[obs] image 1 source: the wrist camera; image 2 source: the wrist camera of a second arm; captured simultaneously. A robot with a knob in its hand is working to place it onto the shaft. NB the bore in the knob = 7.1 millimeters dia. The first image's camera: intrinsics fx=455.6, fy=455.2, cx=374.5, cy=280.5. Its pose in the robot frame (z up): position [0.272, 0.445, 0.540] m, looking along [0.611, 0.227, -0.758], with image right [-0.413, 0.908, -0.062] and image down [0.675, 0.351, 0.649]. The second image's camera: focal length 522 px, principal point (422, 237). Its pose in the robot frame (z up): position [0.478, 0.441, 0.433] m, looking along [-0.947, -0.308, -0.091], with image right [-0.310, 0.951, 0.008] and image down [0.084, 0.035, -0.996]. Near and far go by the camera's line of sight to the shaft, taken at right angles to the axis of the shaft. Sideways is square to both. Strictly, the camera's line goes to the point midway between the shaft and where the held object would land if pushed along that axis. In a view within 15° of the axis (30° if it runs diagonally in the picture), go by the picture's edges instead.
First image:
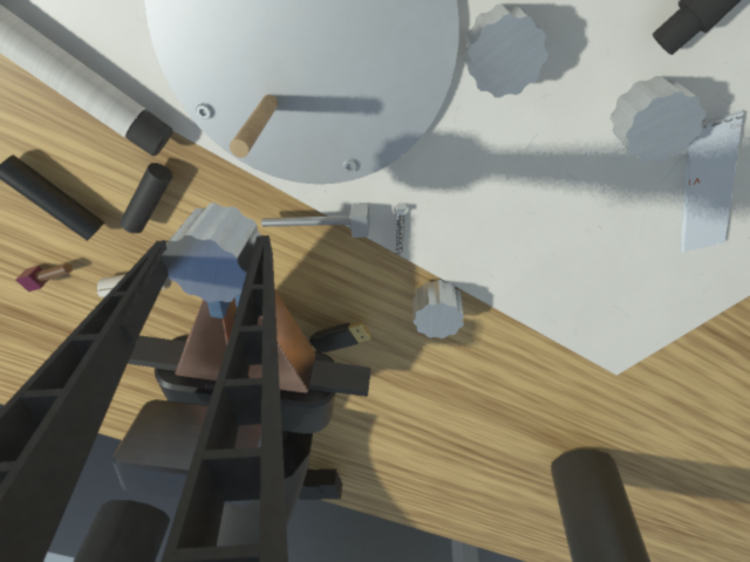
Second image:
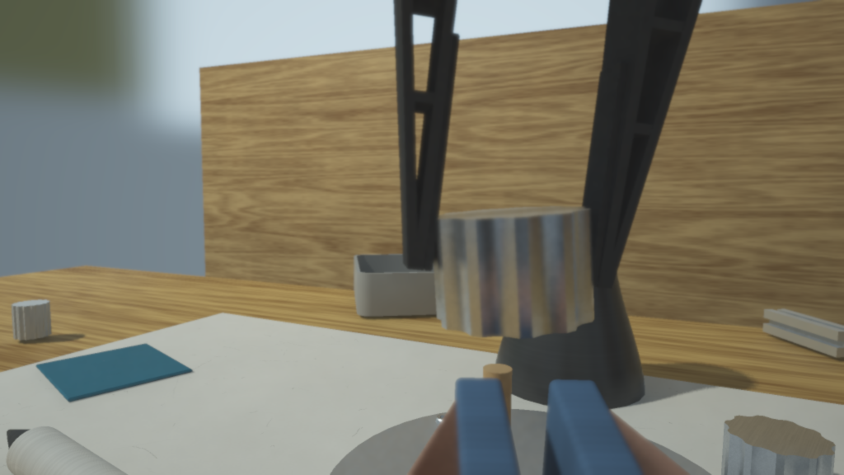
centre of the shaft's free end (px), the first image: (239, 148)
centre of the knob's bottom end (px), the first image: (226, 237)
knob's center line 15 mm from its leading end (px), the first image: (209, 263)
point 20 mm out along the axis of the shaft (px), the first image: (221, 175)
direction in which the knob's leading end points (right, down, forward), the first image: [0.13, -0.65, 0.75]
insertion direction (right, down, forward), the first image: [0.06, -0.65, 0.76]
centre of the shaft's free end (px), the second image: (497, 368)
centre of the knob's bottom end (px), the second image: (513, 315)
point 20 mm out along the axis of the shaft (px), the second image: (499, 284)
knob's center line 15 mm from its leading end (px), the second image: (509, 234)
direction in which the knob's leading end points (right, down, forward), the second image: [0.06, 0.99, 0.10]
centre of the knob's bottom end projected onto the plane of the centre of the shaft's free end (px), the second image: (511, 414)
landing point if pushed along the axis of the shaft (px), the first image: (241, 209)
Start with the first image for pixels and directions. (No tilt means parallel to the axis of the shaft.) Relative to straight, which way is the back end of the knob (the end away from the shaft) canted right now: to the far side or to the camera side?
Far side
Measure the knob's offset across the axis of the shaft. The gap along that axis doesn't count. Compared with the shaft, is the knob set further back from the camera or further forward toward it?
Further back
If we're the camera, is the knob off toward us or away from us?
away from us
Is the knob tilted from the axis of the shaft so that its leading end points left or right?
right
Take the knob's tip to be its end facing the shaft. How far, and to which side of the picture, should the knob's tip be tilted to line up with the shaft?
3° to the left
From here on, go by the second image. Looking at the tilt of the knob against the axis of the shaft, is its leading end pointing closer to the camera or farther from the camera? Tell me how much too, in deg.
farther, 1°
